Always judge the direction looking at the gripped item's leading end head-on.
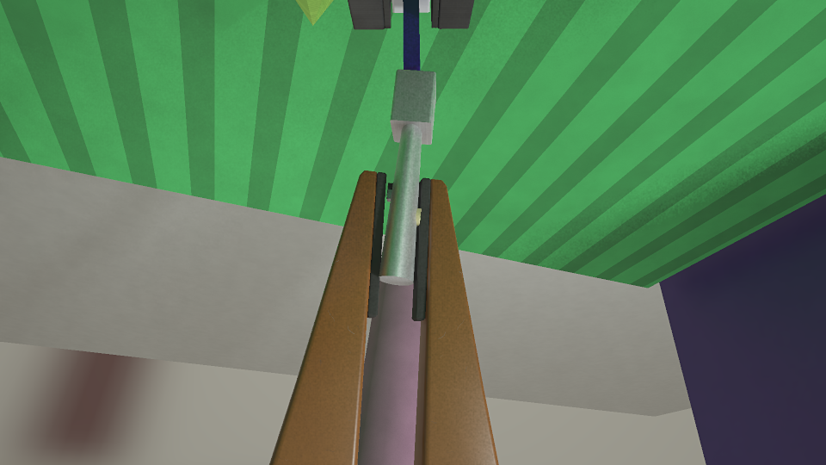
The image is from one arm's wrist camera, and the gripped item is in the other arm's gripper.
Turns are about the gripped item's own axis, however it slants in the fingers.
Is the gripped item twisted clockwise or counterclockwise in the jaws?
Clockwise
